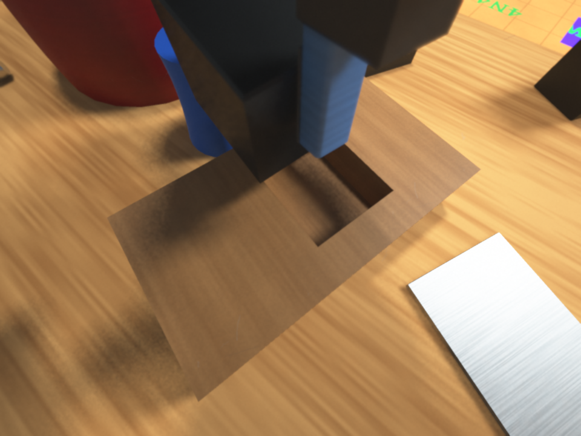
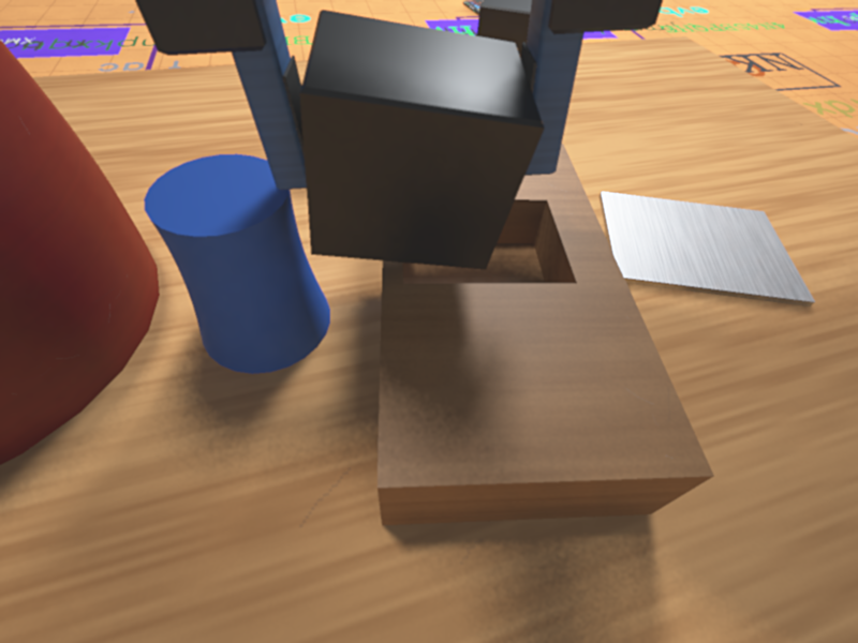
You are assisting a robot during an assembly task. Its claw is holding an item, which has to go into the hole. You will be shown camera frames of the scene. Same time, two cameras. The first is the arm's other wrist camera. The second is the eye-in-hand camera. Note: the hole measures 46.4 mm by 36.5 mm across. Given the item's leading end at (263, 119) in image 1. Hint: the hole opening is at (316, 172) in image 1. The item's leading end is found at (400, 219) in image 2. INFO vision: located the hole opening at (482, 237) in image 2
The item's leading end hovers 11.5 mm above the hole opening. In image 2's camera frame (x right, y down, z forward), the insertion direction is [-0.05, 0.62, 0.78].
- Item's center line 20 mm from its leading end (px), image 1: (258, 73)
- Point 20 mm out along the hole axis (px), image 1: (322, 135)
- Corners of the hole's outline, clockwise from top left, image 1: (242, 155), (314, 115), (393, 190), (317, 247)
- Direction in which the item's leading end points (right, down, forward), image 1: [-0.04, 0.29, 0.96]
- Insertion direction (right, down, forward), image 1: [-0.02, 0.41, 0.91]
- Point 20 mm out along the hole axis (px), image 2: (494, 176)
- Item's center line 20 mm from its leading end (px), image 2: (411, 149)
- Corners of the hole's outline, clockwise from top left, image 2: (401, 197), (547, 199), (577, 283), (403, 283)
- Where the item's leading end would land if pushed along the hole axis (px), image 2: (400, 252)
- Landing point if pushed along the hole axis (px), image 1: (266, 141)
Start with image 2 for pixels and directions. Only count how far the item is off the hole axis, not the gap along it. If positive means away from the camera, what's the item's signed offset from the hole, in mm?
-10.1 mm
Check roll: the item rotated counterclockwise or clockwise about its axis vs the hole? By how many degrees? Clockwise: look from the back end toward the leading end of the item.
0°
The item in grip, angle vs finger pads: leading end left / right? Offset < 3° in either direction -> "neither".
Left
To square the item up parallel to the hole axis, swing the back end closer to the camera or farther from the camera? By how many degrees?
3° farther
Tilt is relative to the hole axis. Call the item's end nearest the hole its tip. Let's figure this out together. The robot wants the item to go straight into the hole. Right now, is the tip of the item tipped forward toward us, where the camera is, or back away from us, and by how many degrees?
Back away from us, 3 degrees.
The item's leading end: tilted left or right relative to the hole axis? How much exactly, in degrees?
7° left
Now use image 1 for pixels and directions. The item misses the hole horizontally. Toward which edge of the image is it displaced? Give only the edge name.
left
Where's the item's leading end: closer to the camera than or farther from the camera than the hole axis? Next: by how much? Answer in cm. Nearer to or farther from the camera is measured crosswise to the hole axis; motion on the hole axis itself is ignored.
1.48 cm farther
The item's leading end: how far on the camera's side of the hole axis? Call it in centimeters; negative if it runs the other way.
-1.48
